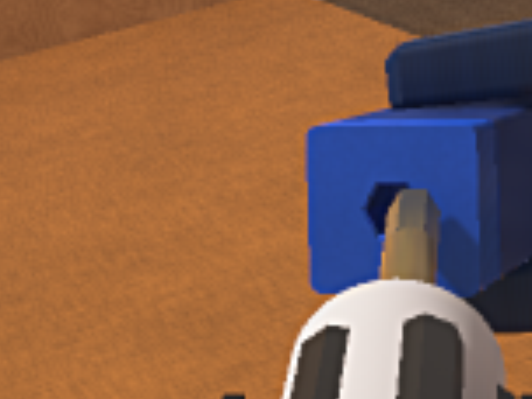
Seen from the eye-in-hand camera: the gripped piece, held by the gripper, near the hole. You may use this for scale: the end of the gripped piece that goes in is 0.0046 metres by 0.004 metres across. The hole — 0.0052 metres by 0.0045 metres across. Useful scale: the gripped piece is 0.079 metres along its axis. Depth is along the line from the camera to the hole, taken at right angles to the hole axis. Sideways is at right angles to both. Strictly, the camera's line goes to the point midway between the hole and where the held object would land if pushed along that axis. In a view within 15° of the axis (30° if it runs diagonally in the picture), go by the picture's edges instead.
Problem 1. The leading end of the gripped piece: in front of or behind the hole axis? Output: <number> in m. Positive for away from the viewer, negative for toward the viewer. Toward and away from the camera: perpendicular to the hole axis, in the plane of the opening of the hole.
-0.0023
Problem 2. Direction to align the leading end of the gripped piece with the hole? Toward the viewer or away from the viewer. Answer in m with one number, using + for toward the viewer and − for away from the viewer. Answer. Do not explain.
-0.0023
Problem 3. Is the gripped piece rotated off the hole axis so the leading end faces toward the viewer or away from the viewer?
Away
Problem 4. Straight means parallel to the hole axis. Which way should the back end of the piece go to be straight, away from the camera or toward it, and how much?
Away from the camera, 8 degrees.
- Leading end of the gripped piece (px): (414, 209)
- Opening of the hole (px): (392, 210)
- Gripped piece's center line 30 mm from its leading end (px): (399, 358)
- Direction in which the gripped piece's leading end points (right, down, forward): [0.00, -0.26, 0.97]
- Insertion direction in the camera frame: [0.26, -0.02, 0.97]
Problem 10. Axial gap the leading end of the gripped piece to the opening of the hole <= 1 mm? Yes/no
Yes
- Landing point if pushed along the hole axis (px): (417, 208)
